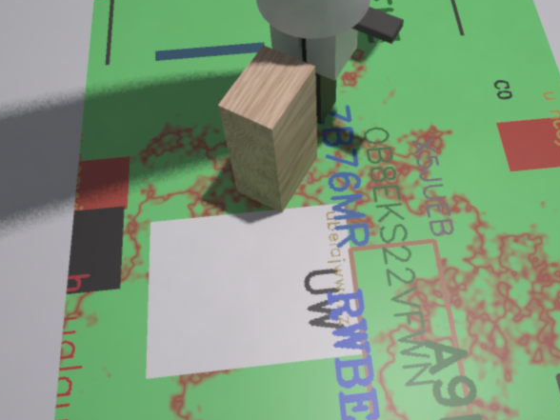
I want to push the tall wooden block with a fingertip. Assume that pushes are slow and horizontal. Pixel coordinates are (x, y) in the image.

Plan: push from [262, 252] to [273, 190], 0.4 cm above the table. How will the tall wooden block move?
It slides along with almost no turn.
